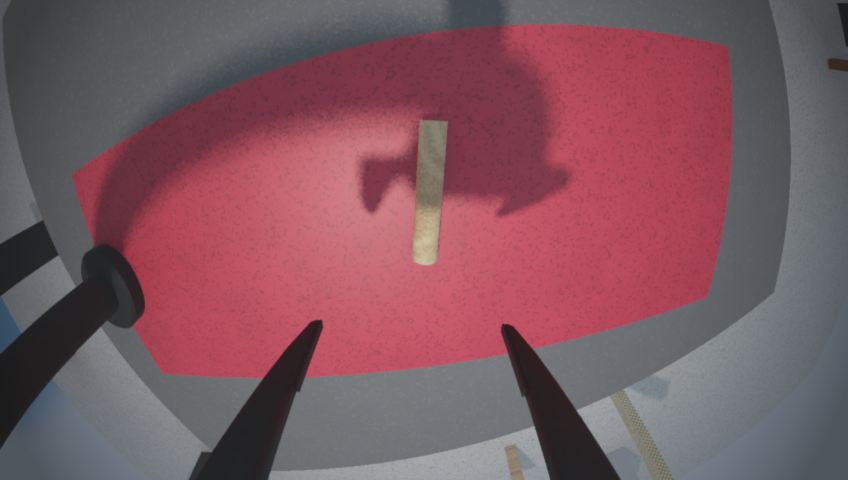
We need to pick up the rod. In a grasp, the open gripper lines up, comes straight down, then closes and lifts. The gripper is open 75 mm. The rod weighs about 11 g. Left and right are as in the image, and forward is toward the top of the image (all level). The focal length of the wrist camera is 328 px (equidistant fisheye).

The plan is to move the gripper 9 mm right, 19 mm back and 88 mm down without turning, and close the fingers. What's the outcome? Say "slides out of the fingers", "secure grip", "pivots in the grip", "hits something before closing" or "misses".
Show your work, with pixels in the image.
Open fingertips: [371, 267] and [482, 269]
Their height above the table: 6 mm
Way in: clear.
Between the pads: nothing. They close 6 mm to the side of it.
Answer: misses

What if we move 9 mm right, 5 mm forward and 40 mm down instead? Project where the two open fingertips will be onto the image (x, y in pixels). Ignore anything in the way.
[357, 268] and [502, 271]

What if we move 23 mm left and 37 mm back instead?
[292, 379] and [443, 388]

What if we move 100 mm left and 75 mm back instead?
[201, 403] and [306, 425]
